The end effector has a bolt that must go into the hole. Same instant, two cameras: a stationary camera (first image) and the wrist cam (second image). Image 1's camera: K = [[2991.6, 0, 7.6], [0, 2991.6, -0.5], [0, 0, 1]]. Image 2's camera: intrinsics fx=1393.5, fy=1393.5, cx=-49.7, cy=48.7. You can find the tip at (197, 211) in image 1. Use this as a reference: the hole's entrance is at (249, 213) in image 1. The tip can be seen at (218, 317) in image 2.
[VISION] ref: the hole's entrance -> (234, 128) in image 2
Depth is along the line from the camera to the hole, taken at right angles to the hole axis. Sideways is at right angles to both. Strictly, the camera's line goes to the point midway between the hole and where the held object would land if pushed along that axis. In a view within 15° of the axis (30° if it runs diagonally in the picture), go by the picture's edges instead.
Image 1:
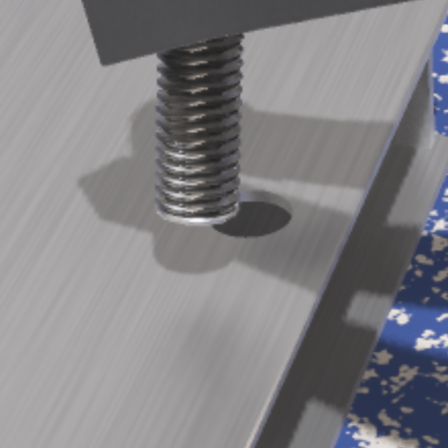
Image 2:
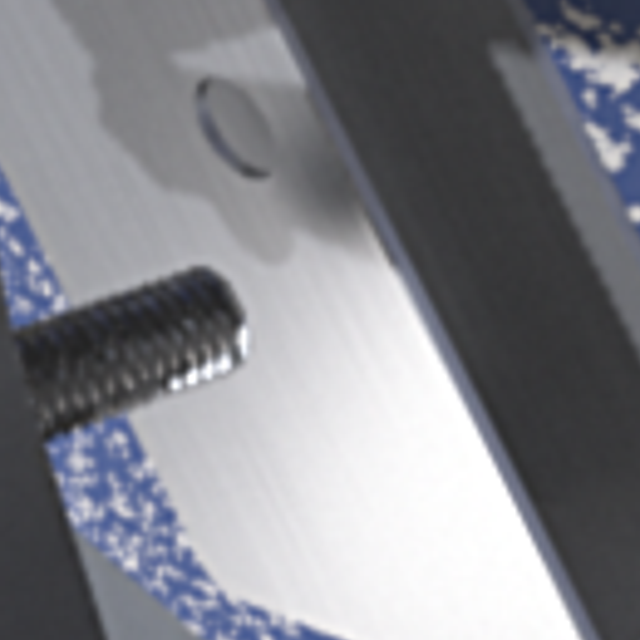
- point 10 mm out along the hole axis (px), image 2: (164, 171)
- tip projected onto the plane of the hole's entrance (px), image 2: (292, 267)
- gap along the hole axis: 11 mm
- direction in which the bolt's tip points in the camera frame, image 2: [0.89, -0.21, 0.40]
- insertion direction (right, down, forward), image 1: [0.09, 0.87, 0.48]
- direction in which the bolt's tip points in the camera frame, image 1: [0.00, 0.96, 0.29]
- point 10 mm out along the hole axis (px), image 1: (245, 155)
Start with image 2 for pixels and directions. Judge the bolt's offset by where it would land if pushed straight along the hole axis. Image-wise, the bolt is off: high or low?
Low
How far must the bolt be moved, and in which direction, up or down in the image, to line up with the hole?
16 mm up
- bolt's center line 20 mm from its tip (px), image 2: (56, 374)
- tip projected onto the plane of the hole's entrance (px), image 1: (201, 276)
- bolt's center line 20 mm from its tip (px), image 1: (199, 74)
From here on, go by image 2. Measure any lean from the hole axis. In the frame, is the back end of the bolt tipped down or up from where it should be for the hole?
up
